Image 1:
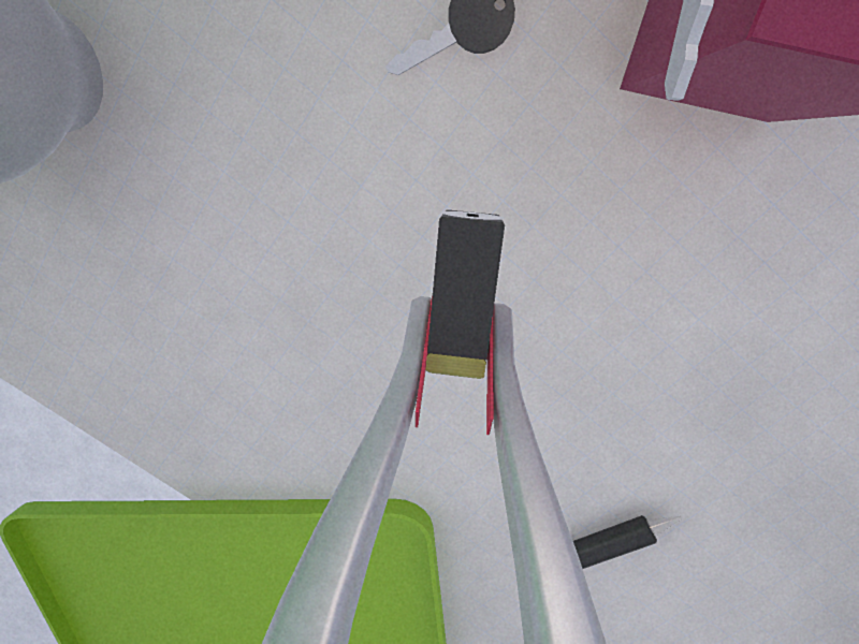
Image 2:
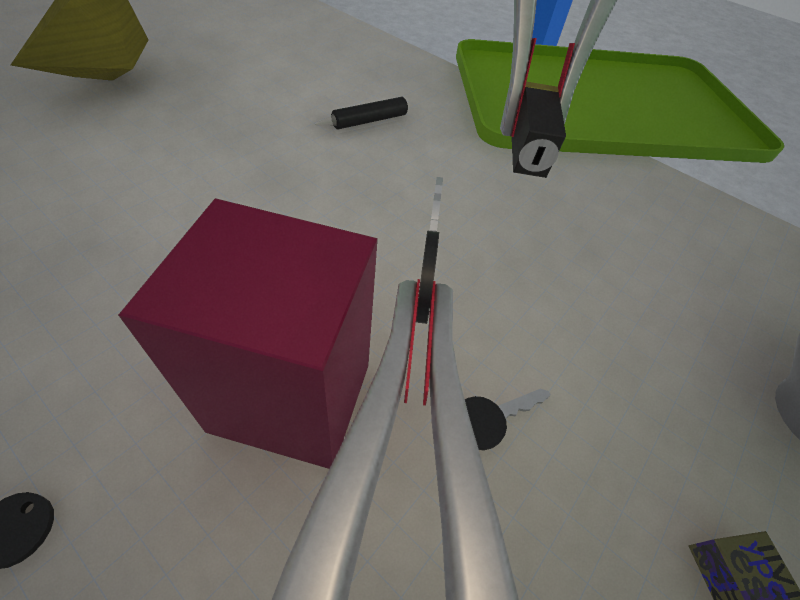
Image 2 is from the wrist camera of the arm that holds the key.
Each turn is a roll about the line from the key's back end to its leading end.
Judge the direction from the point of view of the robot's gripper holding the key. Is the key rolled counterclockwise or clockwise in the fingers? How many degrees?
0°
